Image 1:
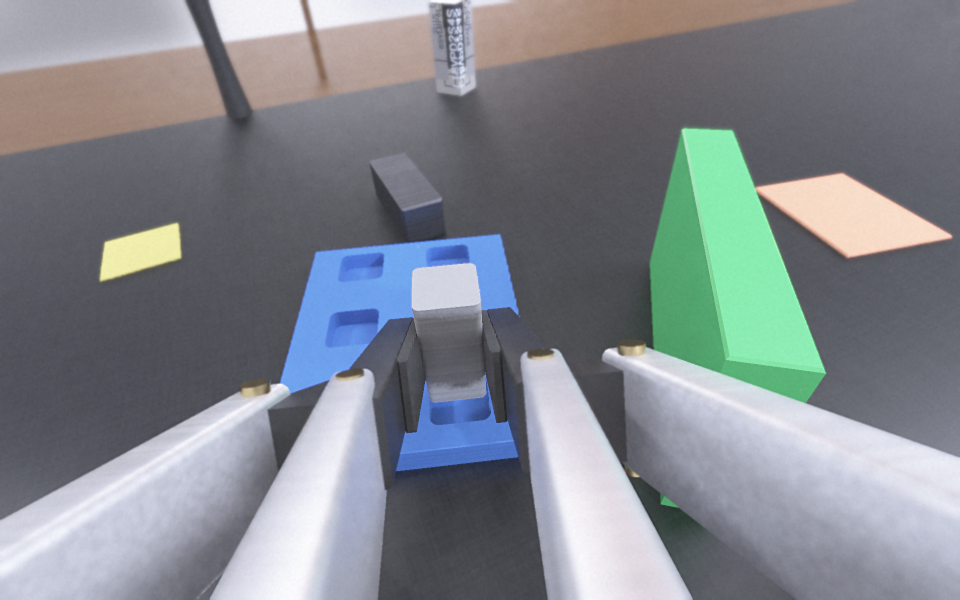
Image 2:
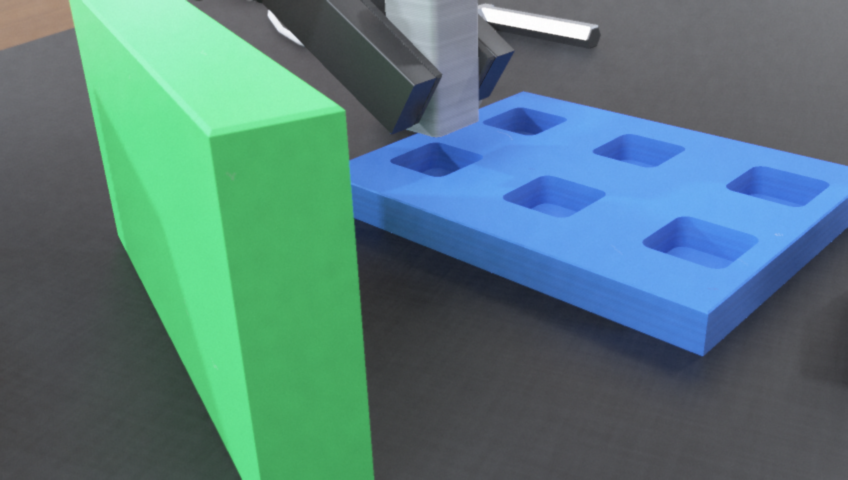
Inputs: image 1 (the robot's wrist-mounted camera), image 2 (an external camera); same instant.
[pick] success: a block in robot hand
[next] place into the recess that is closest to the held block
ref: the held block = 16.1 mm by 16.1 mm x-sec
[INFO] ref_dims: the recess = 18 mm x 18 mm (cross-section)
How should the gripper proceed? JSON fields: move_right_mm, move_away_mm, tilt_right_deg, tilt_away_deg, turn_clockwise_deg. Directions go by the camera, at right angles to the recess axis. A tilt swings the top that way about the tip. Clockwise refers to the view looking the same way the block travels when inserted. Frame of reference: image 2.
{"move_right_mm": 0.1, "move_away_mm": -0.1, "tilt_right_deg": 0, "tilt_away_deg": 0, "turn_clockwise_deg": 0}
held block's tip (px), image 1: (456,377)
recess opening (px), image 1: (458,397)
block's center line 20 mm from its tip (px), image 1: (450,329)
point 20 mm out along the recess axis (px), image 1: (453,353)
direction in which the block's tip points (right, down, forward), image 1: [0.05, 0.75, 0.66]
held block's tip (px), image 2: (435,122)
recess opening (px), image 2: (436,158)
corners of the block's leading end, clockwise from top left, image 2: (388,124), (433,107), (481,120), (437,138)
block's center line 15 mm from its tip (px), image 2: (433,62)
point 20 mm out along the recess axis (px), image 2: (434,80)
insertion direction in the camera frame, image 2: [0.03, 0.89, 0.45]
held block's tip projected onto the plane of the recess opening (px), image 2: (436,158)
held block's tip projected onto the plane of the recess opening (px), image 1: (459,397)
